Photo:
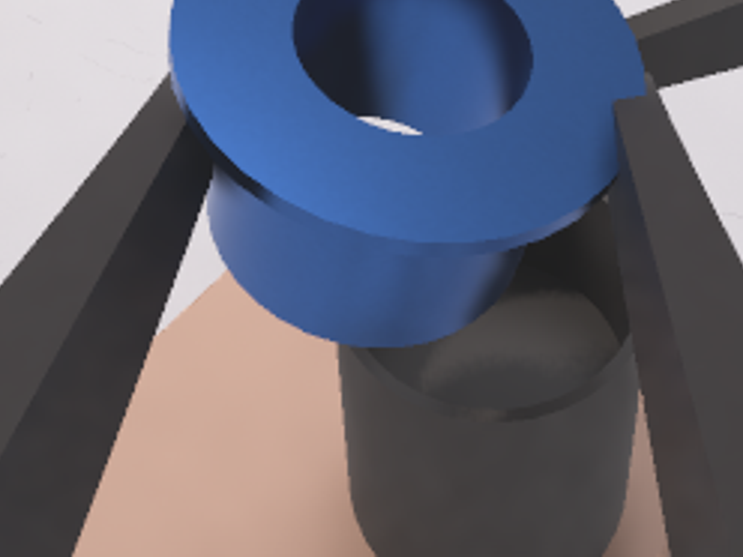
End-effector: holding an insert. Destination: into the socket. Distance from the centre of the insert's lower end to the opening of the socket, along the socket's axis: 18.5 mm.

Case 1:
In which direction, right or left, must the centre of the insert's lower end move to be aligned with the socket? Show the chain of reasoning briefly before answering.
Lower end at (369, 202), socket at (492, 271)
Gap along the axis ≈ 18.5 mm
Pushed straight in, it lands at (375, 304)
Its miss has a component of 118.2 px left
Scale that way ≈ 8.53 px/mm
Offset = 118.2 / 8.53 = 13.9 mm
=> Right

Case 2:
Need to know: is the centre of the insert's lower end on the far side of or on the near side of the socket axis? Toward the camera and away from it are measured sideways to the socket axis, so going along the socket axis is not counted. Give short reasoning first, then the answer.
Lower end at (369, 202), socket at (492, 271)
Gap along the axis ≈ 18.5 mm
Pushed straight in, it lands at (375, 304)
Its miss has a component of 29.5 px to the near side
Scale that way ≈ 7.35 px/mm
Offset = 29.5 / 7.35 = 4.0 mm
=> Near side

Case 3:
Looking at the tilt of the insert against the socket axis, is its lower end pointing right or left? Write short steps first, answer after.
Lower end at (369, 202)
20 mm back along its center line: (403, 77)
If it were straight, that would be at (361, 73)
The difference has a component of 42.3 px right
At about 10.05 px/mm, that's 42.3 / 10.05 = 4.2 mm
Its rear end leans asin(4.2 / 20) = 12° that way, so its lower end points left
=> Left

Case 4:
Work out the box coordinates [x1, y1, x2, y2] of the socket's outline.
[344, 155, 640, 409]

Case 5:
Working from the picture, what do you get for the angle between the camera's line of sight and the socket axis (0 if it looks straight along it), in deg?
36 degrees
